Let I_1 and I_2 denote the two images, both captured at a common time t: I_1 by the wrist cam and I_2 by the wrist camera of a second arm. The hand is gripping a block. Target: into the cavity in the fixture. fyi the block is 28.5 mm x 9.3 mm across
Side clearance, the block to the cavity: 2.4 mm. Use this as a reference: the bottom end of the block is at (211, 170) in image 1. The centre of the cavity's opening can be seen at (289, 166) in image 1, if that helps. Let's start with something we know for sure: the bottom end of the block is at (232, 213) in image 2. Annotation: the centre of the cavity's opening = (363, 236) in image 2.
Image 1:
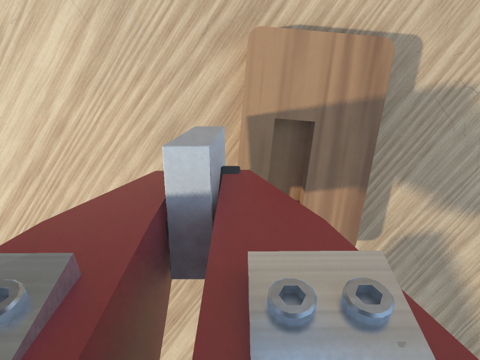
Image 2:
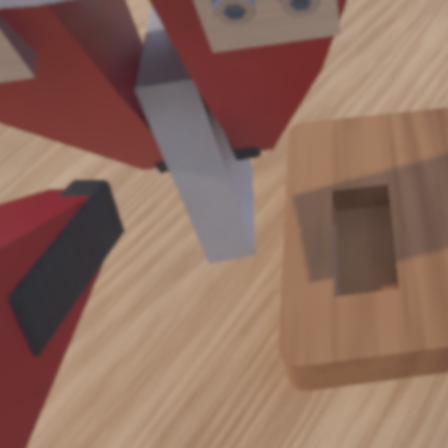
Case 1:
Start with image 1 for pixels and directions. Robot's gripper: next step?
Swing the block's back end 3° down in the image, pivoting on its leading end. Roll it 5° clockwise, as seen from its back end. Shift the block 26.8 mm right and 1.8 mm down in the image. Then push it straight in.

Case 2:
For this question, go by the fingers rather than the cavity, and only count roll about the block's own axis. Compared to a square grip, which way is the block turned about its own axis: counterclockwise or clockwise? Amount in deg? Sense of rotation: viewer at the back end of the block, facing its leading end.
0°
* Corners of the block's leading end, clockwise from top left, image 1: (194, 126), (224, 126), (226, 212), (198, 212)
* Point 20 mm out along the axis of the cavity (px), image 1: (297, 183)
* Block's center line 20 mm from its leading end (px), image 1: (203, 187)
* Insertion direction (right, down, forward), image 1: [0.01, -0.29, 0.96]
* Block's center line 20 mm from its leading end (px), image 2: (205, 139)
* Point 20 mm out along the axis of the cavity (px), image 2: (352, 172)
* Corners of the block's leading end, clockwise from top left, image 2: (212, 175), (252, 168), (255, 255), (209, 264)
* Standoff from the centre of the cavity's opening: 12.6 mm
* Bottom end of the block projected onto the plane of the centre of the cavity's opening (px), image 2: (246, 251)
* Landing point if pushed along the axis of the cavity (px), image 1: (214, 161)
